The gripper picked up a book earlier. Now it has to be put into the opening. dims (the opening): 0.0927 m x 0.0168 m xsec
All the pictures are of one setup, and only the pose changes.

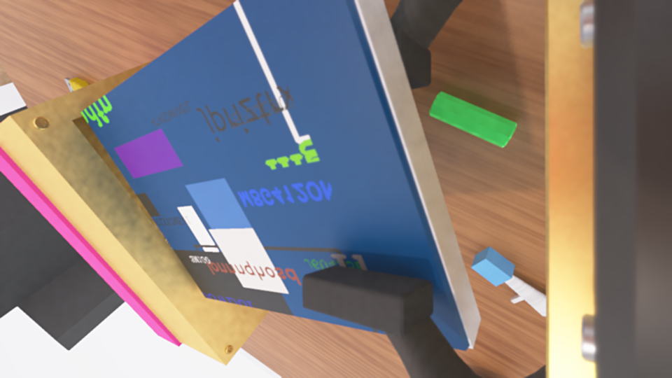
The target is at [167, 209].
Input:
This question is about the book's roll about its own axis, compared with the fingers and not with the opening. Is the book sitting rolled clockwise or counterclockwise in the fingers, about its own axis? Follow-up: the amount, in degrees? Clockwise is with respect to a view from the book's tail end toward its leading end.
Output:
Counterclockwise, 29 deg
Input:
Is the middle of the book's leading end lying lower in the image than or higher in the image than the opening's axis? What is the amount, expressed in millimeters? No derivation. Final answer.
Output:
Higher, 1 mm
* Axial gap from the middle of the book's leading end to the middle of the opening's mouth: 4 mm

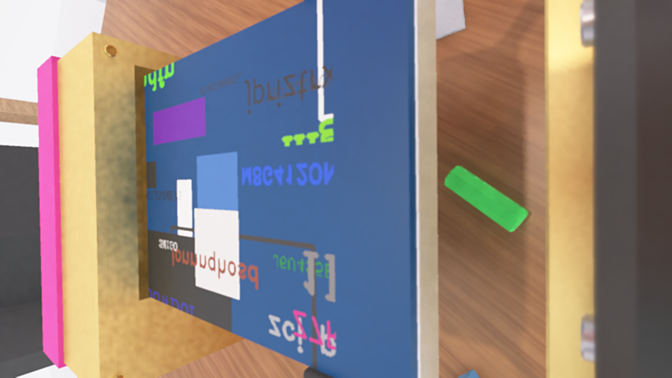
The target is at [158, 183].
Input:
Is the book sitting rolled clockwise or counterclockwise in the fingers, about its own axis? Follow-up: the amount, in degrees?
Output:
0 deg
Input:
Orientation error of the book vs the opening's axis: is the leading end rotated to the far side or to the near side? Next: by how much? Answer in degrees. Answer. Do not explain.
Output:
0 deg
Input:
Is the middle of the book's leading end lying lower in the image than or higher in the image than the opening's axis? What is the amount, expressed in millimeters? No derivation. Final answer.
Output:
Lower, 1 mm
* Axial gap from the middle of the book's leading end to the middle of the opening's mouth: 1 mm

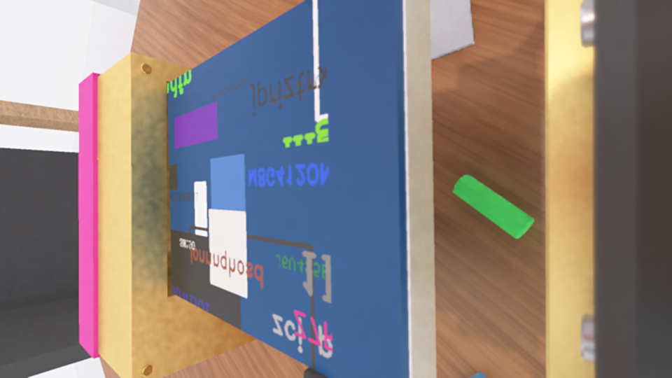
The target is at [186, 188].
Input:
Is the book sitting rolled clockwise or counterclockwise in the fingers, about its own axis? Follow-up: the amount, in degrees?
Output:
0 deg
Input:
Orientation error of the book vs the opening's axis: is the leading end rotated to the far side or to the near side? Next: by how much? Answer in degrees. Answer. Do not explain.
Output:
Far side, 3 deg
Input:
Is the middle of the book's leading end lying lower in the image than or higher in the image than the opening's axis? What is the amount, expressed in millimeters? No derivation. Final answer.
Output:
0 mm
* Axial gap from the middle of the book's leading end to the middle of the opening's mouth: 4 mm

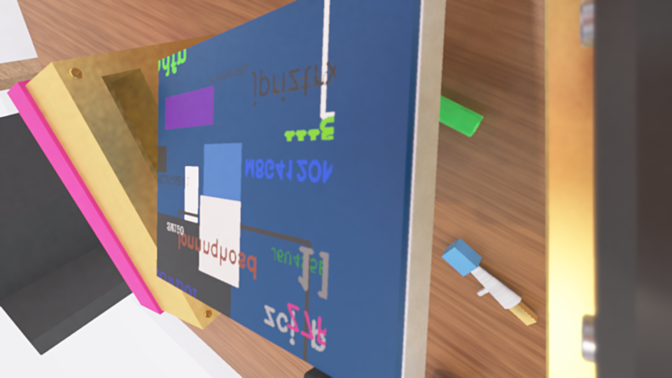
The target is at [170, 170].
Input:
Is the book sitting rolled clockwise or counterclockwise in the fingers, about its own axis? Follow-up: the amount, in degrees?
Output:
0 deg
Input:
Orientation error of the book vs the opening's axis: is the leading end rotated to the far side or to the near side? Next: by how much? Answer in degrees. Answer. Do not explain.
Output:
Far side, 3 deg
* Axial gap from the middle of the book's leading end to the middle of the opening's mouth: 19 mm

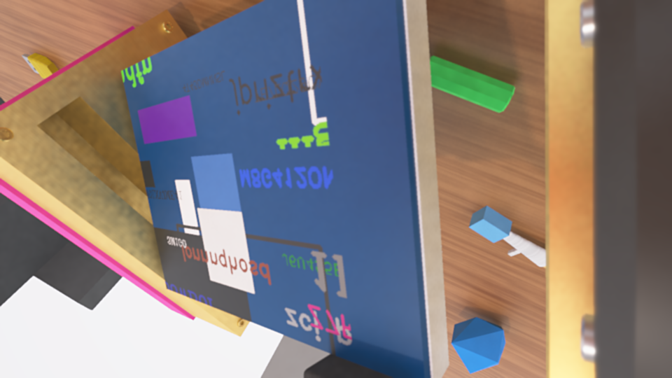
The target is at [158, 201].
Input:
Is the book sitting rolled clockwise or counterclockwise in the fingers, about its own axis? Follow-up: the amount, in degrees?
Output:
Counterclockwise, 10 deg
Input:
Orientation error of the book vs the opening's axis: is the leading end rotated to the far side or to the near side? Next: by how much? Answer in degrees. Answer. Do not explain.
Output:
0 deg
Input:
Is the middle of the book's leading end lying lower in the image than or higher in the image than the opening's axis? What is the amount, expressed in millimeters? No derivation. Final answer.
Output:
Higher, 8 mm
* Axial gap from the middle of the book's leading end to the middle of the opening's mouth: 3 mm

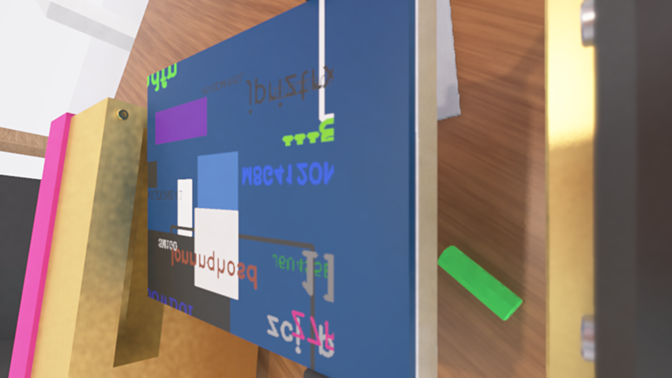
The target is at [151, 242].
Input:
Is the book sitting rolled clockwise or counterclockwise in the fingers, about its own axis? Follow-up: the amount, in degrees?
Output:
Clockwise, 1 deg
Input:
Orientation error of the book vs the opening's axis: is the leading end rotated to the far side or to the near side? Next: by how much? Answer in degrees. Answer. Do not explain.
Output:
0 deg
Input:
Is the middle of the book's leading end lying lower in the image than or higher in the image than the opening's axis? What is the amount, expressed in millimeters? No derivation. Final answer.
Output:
Higher, 23 mm
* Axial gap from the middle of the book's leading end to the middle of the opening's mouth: 3 mm

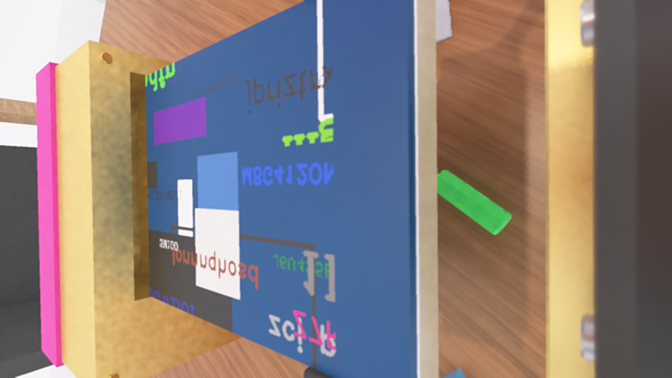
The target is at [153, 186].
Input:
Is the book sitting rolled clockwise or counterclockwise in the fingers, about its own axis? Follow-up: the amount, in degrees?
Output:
0 deg
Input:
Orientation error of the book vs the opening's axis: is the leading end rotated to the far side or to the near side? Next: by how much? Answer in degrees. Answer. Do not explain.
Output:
0 deg
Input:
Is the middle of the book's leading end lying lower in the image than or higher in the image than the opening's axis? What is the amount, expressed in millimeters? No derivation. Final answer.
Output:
0 mm
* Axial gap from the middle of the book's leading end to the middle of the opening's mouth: 6 mm

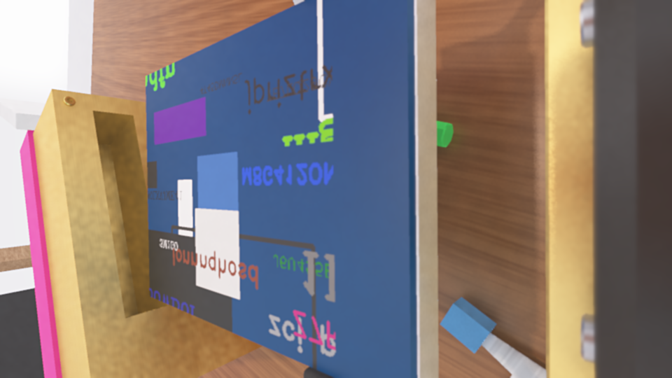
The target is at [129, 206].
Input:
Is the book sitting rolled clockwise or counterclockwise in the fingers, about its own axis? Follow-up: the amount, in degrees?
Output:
0 deg
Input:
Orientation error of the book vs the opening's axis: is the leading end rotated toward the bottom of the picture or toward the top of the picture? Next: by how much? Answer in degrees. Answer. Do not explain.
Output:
Up, 17 deg
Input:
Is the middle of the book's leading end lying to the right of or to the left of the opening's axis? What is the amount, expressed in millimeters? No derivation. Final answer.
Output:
Right, 3 mm
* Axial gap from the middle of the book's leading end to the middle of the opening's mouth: 25 mm
